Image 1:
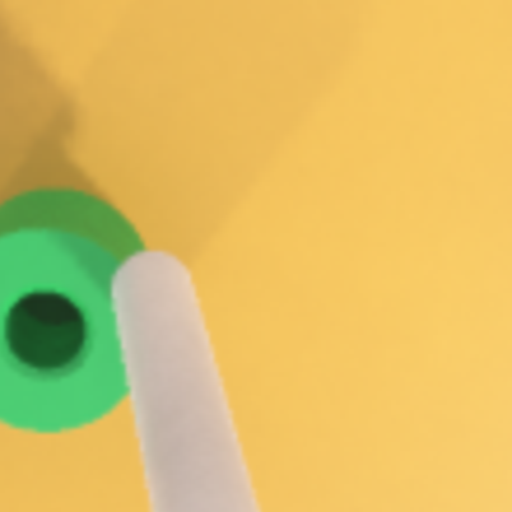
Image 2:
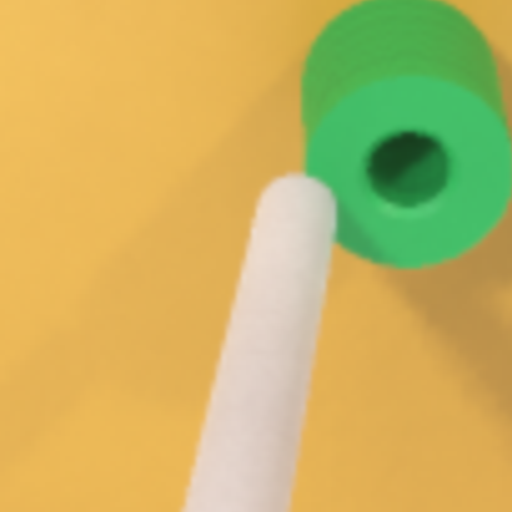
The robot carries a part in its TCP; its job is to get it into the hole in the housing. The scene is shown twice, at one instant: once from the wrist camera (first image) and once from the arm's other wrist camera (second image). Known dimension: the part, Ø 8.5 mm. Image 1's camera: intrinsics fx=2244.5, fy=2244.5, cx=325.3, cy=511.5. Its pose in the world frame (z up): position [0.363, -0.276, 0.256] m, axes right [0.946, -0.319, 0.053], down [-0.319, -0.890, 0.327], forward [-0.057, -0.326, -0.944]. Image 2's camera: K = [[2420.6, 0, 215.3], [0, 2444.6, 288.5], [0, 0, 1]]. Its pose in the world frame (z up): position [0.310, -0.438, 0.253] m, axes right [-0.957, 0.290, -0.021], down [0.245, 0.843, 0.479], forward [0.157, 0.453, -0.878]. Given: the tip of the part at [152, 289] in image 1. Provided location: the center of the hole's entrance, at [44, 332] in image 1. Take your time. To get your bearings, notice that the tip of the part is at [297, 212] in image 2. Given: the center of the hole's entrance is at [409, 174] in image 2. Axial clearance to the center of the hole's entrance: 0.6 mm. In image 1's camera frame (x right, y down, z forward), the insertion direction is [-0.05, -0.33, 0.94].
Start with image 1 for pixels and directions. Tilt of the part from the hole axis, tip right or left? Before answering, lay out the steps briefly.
Tip at [152, 289]
50 mm back along its center line: [194, 467]
If it were straight, that would be at [140, 427]
The difference has a component of 53.0 px right
At about 11.79 px/mm, that's 53.0 / 11.79 = 4.5 mm
Its tail end leans asin(4.5 / 50) = 5° that way, so its tip points left
=> left
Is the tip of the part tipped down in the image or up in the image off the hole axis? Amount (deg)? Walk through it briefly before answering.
Tip at [152, 289]
50 mm back along its center line: [194, 467]
If it were straight, that would be at [140, 427]
The difference has a component of 42.0 px down in the image
At about 11.23 px/mm, that's 42.0 / 11.23 = 3.7 mm
Its tail end leans asin(3.7 / 50) = 4° that way, so its tip points up in the image
=> 4° up
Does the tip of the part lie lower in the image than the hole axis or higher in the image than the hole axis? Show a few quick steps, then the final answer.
Tip at [152, 289], hole at [44, 332]
Gap along the axis ≈ 0.6 mm
Pushed straight in, it lands at [152, 288]
Its miss has a component of 42.6 px up in the image
Scale that way ≈ 9.19 px/mm
Offset = 42.6 / 9.19 = 4.6 mm
=> higher
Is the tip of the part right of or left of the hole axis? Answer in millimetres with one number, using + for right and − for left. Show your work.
Tip at [152, 289], hole at [44, 332]
Gap along the axis ≈ 0.6 mm
Pushed straight in, it lands at [152, 288]
Its miss has a component of 109.3 px right
Scale that way ≈ 9.46 px/mm
Offset = 109.3 / 9.46 = 11.6 mm
=> +11.6
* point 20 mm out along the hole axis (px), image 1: [31, 383]
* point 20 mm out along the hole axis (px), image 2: [419, 264]
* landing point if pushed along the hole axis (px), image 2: [297, 209]
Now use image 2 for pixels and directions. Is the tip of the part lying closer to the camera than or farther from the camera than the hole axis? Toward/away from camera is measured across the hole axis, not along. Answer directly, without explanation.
farther
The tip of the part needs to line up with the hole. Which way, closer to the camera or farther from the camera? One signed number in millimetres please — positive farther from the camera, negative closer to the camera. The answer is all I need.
-3.3
